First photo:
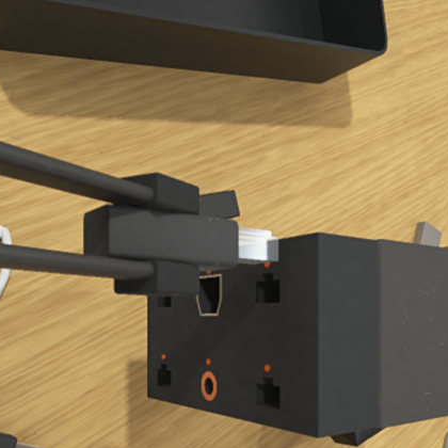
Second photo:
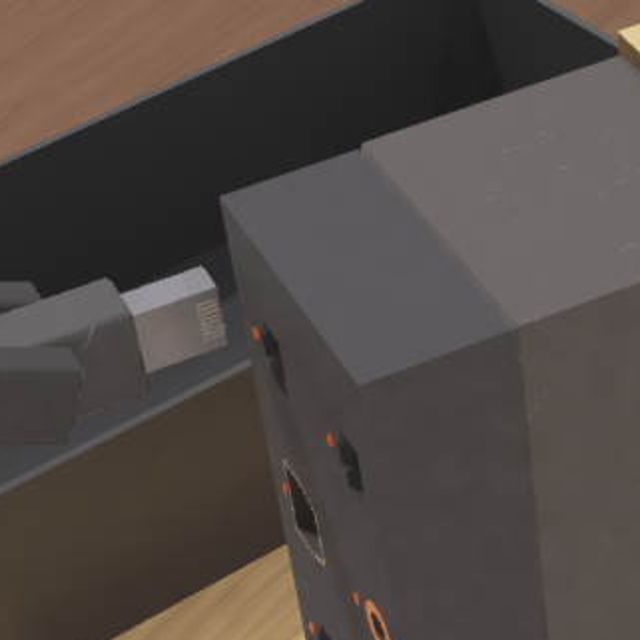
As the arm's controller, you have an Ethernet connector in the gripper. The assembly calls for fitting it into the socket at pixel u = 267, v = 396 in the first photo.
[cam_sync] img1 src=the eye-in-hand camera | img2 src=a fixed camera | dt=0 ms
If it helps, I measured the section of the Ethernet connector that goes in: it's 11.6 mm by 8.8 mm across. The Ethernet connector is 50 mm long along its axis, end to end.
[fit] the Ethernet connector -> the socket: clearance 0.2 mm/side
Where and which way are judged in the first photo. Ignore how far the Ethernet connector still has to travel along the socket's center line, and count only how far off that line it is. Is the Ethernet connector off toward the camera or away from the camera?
toward the camera
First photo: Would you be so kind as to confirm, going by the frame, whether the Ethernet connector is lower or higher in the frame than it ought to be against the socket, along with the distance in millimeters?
Higher, 43.0 mm
